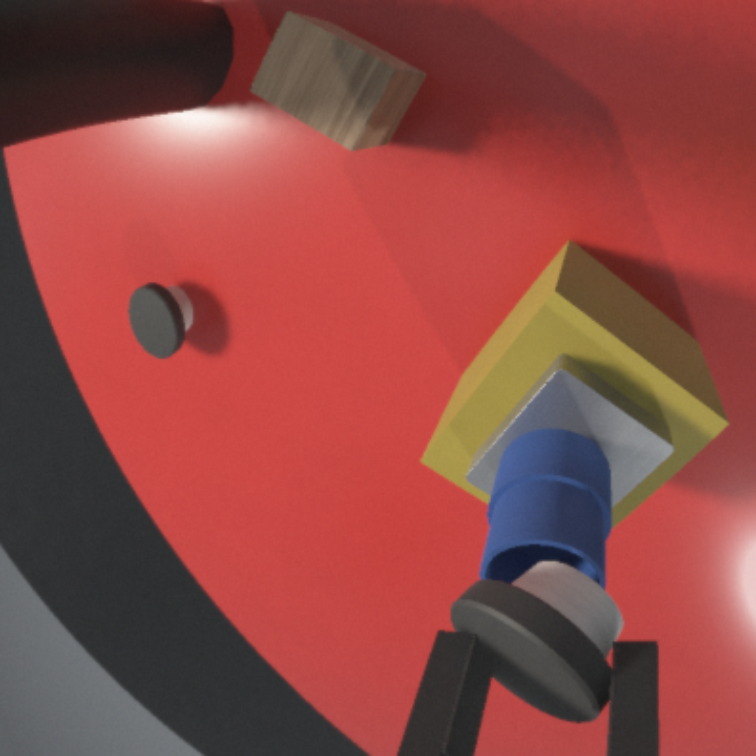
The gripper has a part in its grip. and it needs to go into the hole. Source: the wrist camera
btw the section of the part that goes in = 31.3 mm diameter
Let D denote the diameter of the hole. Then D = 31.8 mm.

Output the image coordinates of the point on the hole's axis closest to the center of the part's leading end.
[539, 607]
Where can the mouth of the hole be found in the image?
[542, 583]
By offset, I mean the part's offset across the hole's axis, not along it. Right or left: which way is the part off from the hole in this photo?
It's off to the right.
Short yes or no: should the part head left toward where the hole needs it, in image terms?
Yes
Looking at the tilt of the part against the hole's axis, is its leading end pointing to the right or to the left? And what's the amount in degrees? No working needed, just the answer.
right, 31 degrees
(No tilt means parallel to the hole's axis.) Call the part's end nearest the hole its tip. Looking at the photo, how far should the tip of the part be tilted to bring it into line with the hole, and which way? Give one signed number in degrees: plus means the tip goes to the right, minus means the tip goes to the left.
-31°
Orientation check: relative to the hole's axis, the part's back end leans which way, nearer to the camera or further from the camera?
further
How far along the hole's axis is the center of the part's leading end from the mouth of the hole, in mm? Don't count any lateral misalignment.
8.7 mm
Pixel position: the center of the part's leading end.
[575, 601]
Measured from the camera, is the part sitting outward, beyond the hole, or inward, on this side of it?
Inward
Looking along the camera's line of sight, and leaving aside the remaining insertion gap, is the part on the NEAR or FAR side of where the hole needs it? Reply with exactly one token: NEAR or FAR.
NEAR
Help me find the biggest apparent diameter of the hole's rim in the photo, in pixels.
115 px
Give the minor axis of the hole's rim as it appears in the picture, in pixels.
71 px
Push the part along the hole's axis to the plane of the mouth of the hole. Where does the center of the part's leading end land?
[577, 576]
